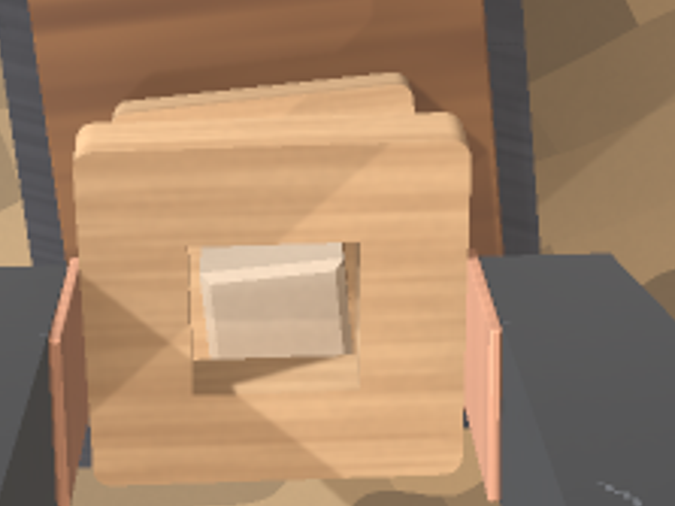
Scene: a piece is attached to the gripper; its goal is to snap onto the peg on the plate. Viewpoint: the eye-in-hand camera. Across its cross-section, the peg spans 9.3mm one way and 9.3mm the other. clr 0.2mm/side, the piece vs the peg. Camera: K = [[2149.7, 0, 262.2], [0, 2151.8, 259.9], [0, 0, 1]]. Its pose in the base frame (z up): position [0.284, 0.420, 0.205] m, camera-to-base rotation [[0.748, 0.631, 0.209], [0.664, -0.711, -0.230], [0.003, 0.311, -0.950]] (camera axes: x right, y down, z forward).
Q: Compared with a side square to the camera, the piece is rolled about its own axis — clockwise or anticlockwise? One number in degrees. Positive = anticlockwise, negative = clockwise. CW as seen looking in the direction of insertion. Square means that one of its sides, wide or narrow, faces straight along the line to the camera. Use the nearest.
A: -3
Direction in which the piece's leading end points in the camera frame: [-0.03, -0.47, 0.88]
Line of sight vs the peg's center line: 20°

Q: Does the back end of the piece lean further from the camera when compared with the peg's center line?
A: Yes

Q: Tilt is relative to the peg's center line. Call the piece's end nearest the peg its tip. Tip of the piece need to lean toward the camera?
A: No

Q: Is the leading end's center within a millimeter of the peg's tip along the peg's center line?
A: No
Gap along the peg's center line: 0.0109 m
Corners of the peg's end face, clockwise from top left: (209, 284), (335, 271), (347, 388), (224, 400)

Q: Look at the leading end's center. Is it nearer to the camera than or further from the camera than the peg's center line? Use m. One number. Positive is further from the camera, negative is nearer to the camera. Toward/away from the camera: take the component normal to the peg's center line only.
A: -0.0072

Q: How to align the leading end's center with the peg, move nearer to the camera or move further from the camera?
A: Further

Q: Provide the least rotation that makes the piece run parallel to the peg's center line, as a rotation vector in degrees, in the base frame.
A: [-6, -8, 0]

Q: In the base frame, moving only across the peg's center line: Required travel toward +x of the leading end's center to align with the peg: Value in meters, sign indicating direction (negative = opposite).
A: +0.0052

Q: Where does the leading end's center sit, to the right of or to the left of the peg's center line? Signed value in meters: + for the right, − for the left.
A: -0.0003

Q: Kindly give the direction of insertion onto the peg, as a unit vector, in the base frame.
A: [0.00, 0.00, -1.00]
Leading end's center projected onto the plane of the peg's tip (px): (271, 230)
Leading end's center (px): (272, 285)
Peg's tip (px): (279, 336)

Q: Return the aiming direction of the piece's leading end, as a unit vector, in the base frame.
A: [-0.14, 0.11, -0.98]

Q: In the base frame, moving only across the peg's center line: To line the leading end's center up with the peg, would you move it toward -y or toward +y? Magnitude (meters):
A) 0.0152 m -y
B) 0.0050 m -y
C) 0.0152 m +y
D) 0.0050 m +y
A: B
